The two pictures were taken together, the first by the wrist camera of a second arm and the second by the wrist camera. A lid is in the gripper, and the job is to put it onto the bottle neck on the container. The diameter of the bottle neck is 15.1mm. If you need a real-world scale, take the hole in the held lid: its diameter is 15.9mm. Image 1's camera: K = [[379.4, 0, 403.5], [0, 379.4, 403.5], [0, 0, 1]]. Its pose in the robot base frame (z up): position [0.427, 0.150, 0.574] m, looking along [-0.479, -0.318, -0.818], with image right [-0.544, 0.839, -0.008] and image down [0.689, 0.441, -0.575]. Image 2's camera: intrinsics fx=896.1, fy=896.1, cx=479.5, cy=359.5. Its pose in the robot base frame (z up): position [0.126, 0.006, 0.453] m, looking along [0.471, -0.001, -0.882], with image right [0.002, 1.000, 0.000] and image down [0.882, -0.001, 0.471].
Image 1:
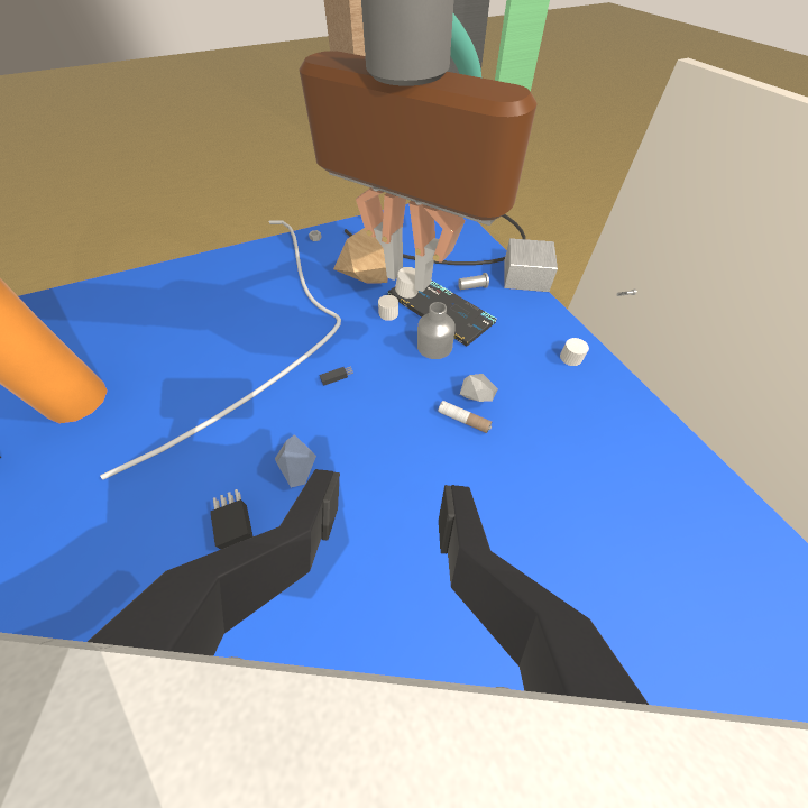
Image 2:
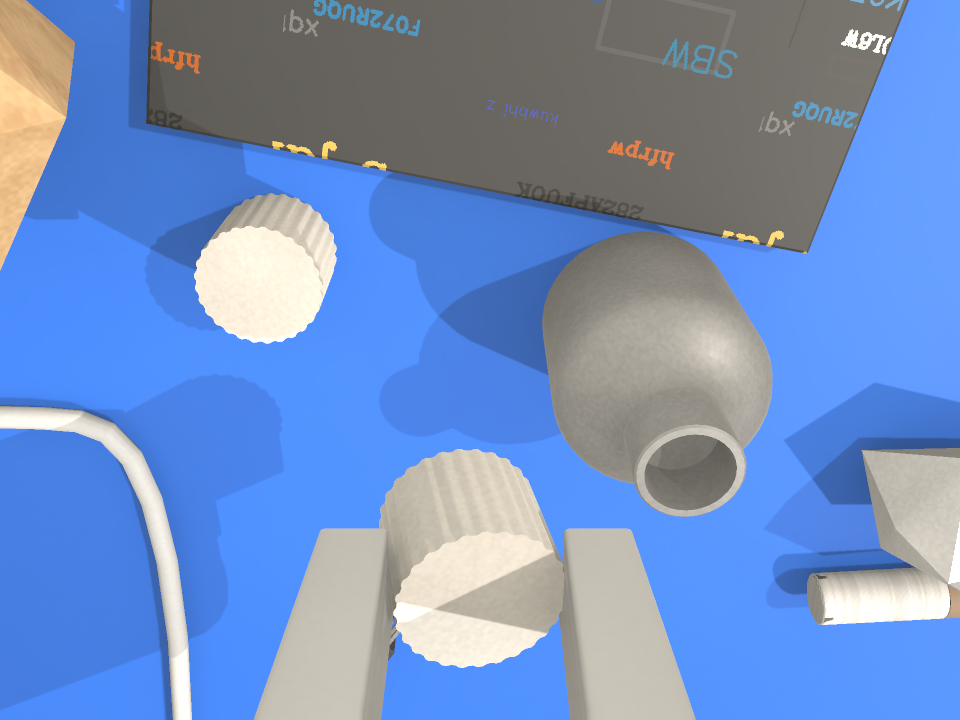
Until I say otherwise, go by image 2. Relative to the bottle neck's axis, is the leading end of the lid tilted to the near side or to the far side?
Near side
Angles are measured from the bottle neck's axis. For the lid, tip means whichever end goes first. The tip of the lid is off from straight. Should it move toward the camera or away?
away
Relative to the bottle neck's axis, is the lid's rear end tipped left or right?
Right
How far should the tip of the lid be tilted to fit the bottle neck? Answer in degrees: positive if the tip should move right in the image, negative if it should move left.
+11.1°
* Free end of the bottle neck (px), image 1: (438,307)
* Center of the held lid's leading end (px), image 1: (406,289)
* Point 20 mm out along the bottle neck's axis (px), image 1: (439,288)
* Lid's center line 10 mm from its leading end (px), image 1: (408,281)
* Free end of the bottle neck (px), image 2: (690,473)
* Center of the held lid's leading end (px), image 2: (457,514)
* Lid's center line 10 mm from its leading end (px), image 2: (472,566)
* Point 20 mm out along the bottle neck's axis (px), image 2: (726,574)
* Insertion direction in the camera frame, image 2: [0.00, -0.47, 0.88]
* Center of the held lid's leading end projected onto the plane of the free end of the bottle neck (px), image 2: (458,482)
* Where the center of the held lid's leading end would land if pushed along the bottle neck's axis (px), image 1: (406,295)
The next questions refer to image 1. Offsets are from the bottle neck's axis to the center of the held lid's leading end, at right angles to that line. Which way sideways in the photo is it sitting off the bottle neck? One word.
left
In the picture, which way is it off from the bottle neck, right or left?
left
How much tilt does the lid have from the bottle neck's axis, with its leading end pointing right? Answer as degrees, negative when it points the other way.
-9.7
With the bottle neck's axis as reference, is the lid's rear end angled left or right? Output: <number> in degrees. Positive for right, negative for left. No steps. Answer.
9.7
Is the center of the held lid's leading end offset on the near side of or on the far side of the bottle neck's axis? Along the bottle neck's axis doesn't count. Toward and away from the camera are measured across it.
Far side
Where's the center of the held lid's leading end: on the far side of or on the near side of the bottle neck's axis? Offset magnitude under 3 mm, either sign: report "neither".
Far side
